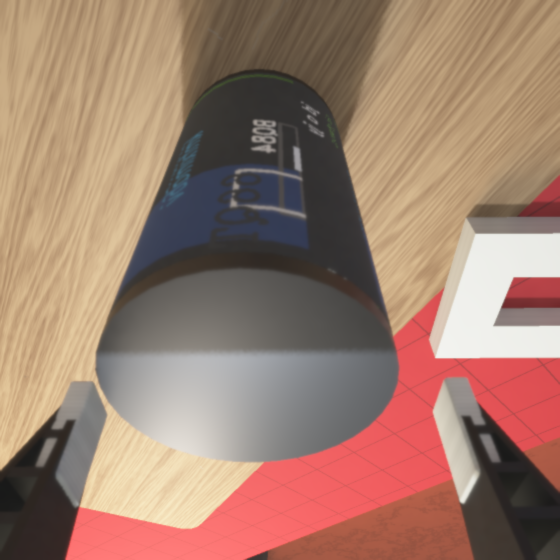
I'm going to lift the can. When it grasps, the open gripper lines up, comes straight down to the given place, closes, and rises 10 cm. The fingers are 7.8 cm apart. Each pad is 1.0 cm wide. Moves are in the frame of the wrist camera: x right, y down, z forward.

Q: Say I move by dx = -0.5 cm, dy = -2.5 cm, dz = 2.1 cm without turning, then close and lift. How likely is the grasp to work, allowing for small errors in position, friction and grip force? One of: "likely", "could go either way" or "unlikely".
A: likely

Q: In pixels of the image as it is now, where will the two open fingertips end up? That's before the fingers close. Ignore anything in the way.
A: [112, 287] and [394, 284]

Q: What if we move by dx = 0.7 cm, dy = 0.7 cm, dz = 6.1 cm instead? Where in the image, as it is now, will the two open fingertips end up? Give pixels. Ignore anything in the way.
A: [186, 373] and [400, 371]

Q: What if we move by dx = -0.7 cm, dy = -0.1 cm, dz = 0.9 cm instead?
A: [86, 384] and [395, 381]

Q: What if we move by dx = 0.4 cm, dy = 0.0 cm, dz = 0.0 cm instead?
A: [118, 397] and [453, 394]
